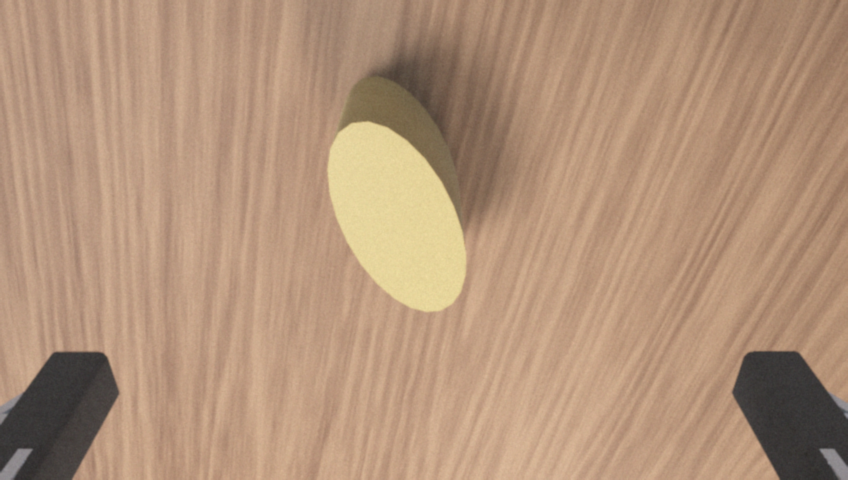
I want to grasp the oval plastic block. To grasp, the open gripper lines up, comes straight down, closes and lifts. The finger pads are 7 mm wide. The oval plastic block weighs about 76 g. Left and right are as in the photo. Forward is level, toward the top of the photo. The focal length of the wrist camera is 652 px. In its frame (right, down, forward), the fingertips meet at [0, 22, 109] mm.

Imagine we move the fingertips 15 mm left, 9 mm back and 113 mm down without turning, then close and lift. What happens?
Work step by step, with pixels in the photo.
Open fingertips: [217, 151] and [540, 150]
Their height above the table: 24 mm
Way in: clear.
The fingers overlap it by 18 mm from their tips.
Width at the pads: 34 mm
Once gripped, the pads press on it about 15° from head-on.
Weight: about 76 g
Center of mass: [401, 193], 17 mm horizontally from the middle of where it's gripped
The pads can hold that.
Answer: It's held firmly, and lifts cleanly.
